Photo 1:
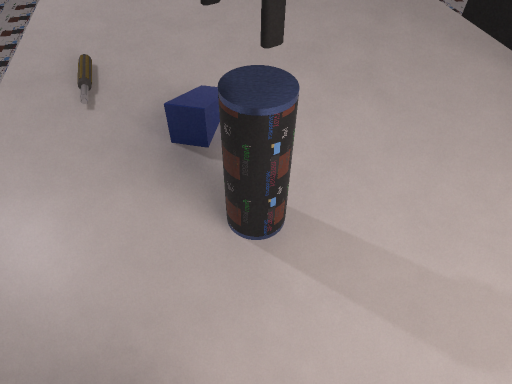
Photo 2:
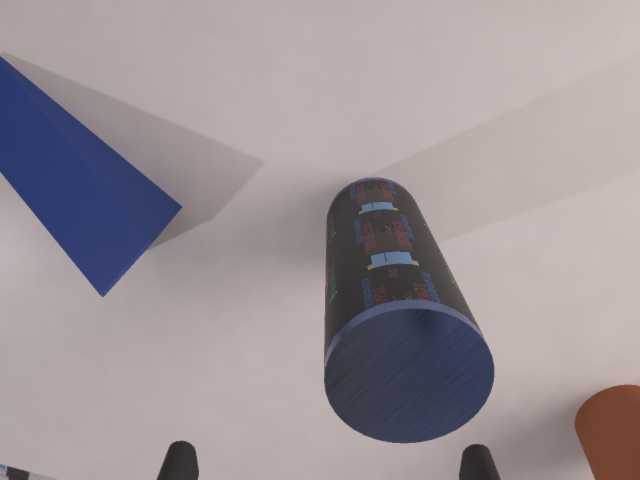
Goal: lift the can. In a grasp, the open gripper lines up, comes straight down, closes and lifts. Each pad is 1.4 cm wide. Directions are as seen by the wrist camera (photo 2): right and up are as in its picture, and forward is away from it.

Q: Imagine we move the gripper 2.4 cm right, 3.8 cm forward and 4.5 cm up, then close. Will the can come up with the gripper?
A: No

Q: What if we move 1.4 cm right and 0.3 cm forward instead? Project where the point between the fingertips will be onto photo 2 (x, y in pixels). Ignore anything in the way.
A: [381, 455]

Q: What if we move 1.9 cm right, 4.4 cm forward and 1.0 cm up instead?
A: [382, 372]

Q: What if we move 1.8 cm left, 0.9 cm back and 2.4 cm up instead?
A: [250, 374]

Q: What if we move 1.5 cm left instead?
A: [270, 460]

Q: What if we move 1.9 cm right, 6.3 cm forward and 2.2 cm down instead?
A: [375, 441]

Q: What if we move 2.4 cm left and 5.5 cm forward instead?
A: [260, 390]
